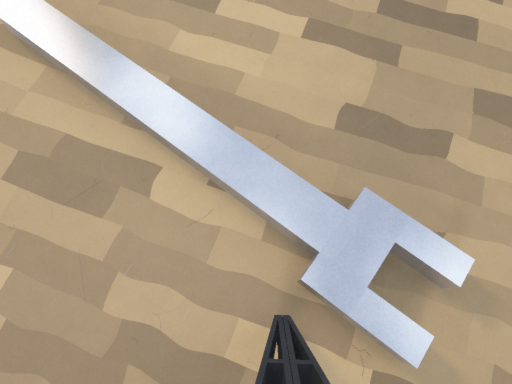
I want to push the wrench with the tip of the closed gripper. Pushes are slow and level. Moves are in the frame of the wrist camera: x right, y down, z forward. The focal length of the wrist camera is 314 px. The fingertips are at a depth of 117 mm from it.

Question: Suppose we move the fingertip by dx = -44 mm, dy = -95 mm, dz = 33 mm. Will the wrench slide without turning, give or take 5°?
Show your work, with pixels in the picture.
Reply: The push goes from [281, 324] to [183, 96].
In the picture, it goes mostly up.
The center of mass is at [208, 146].
The push's line passes through the center of mass.
Pushing up, through the center of mass, slides it with almost no turn.
Answer: Yes
